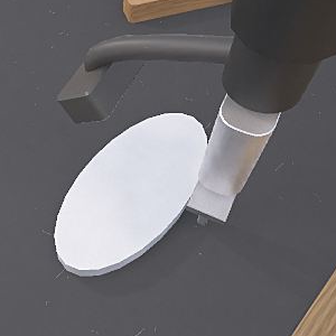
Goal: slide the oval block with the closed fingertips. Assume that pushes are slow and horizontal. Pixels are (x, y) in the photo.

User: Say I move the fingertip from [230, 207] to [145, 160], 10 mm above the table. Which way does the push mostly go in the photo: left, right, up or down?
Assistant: left

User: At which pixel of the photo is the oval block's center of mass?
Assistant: [135, 187]

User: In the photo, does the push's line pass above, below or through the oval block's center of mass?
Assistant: Above it

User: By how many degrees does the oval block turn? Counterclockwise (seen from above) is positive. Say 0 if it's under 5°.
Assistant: 24
